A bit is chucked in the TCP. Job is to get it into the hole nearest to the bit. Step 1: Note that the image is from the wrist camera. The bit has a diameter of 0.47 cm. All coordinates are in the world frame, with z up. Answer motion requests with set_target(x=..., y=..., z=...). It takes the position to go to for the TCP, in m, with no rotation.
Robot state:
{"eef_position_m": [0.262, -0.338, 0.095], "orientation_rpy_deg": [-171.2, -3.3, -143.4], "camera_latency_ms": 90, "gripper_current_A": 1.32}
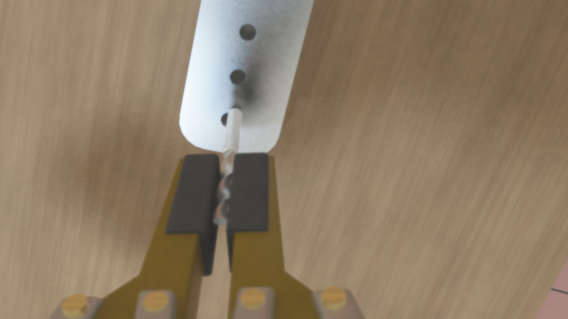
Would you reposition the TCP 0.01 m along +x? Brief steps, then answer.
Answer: Now at [0.262, -0.338, 0.095]
Move by [0.010, 0.000, 0.000]
x: 0.262 + 0.010 = 0.272
y: -0.338 + 0.000 = -0.338
z: 0.095 + 0.000 = 0.095
=> set_target(x=0.272, y=-0.338, z=0.095)
